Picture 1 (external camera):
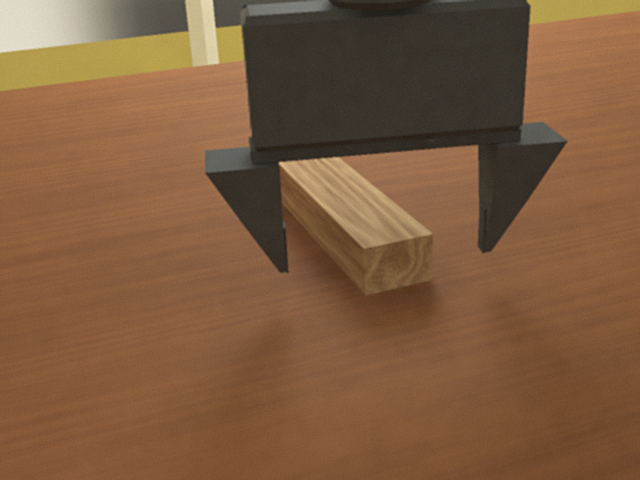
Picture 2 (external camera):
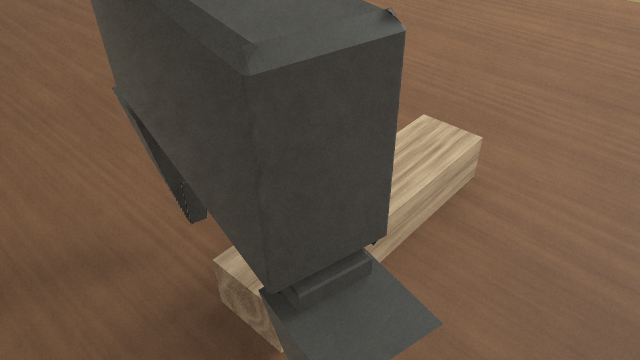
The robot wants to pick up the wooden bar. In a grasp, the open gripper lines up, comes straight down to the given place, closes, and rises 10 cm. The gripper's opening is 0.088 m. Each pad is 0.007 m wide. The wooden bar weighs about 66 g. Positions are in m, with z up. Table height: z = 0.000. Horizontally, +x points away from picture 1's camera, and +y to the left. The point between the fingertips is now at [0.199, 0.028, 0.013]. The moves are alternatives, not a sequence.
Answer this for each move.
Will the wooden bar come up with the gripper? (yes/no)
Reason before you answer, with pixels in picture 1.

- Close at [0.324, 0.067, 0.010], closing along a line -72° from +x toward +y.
Open fingertips: [232, 183] and [374, 161]
Their height above the table: 0.010 m
Way in: clear.
The fingers overlap it by 0.014 m from their tips.
Width at the pads: 0.033 m
Once gripped, the pads press on it head-on.
Weight: about 66 g
Center of mass: [341, 209], 0.067 m horizontally from the middle of where it's gripped
The pads can hold that.
Answer: yes

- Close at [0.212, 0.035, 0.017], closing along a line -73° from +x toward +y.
Open fingertips: [277, 256] and [456, 225]
Their height above the table: 0.017 m
Way in: clear.
The fingers overlap it by 0.006 m from their tips.
Width at the pads: 0.033 m
Once gripped, the pads press on it head-on.
Weight: about 66 g
Center of mass: [341, 209], 0.051 m horizontally from the middle of where it's gripped
The pads can hold that.
Answer: yes
